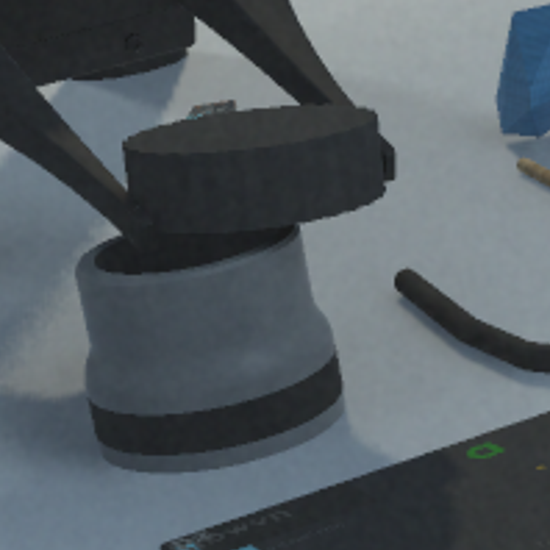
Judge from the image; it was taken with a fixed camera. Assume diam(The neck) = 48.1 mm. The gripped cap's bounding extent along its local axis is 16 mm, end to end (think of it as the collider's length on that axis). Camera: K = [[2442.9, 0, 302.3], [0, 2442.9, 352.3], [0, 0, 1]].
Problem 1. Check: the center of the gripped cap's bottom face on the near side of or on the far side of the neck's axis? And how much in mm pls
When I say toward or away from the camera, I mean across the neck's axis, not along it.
Hard to tell from this view: somewhere between 2 mm to the far side and 12 mm to the far side. A closer look or another angle would help.
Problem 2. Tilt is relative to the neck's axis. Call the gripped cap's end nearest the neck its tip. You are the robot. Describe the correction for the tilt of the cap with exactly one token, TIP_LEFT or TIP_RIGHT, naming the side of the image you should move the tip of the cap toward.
TIP_RIGHT
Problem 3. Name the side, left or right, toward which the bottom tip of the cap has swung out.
left
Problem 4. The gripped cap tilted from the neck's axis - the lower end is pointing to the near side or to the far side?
near side
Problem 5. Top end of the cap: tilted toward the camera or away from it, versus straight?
Away
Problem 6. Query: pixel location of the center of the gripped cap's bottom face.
(258, 204)
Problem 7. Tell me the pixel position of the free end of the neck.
(186, 243)
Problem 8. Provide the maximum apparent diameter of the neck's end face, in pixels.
221 px
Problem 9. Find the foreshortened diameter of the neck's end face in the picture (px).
56 px
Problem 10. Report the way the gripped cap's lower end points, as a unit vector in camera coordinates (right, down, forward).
[0.11, 0.96, 0.24]
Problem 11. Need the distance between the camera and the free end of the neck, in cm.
51.1 cm
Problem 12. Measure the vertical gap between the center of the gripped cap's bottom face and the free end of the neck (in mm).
4 mm
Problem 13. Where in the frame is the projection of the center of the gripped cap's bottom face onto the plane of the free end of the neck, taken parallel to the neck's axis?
(261, 220)
